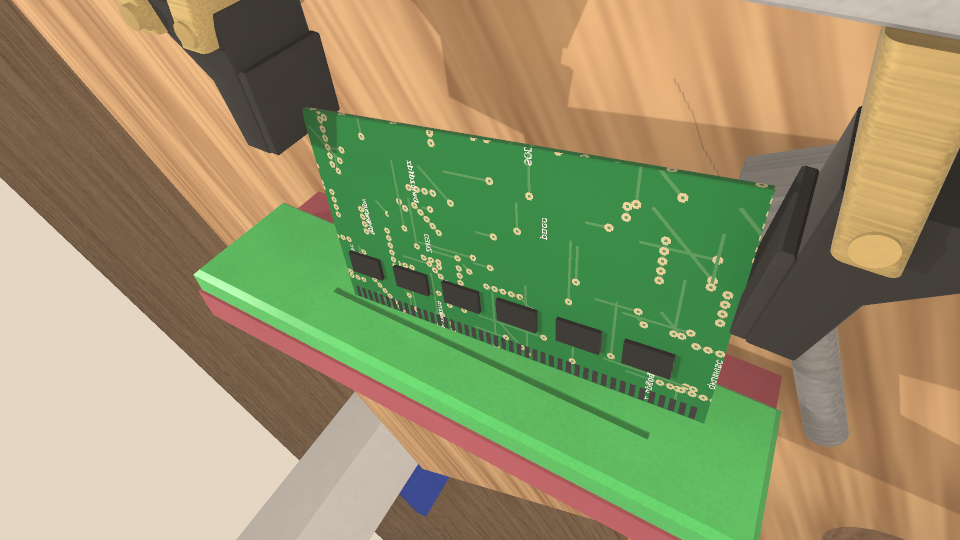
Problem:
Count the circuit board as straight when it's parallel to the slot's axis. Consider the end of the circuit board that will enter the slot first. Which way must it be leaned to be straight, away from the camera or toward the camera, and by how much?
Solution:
Away from the camera, 10.3°

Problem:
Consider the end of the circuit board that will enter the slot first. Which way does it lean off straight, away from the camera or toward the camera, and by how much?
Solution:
Toward the camera, 10.3°

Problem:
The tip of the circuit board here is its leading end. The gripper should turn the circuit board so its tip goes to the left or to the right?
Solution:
So the tip goes to the left.

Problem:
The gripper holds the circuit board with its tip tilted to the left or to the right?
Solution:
The tip is tilted to the right.

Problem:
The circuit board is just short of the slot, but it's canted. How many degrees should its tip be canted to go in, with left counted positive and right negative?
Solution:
+4.8°

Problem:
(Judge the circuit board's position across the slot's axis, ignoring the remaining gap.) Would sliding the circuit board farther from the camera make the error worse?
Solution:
No

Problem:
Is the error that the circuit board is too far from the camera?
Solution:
No

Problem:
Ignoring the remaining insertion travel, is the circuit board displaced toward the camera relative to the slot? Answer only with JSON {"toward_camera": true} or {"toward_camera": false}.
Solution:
{"toward_camera": true}

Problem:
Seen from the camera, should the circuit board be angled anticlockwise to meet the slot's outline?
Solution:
Yes

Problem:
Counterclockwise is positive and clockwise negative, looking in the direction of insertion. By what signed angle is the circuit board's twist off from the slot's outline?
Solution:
-1.6°

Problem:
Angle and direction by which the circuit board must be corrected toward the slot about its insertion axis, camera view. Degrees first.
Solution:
1.6° counterclockwise

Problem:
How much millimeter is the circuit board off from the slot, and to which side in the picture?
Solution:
7 mm to the right

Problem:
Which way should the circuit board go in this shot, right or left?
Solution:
It should go left.

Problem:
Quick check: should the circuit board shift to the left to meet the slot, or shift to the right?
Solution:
It should shift to the left.
